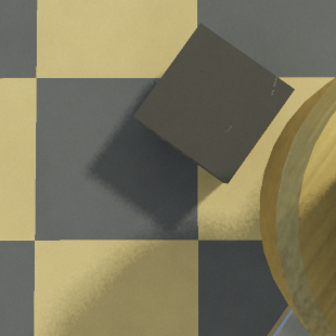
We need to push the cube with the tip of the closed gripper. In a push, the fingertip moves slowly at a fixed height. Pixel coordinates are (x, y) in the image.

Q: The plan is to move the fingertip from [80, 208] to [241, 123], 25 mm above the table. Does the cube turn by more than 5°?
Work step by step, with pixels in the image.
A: In the image, it goes mostly right.
The center of mass is at [212, 108].
The push's line passes below the center of mass.
Pushing right, below the center of mass, turns it counterclockwise.
Answer: Yes.
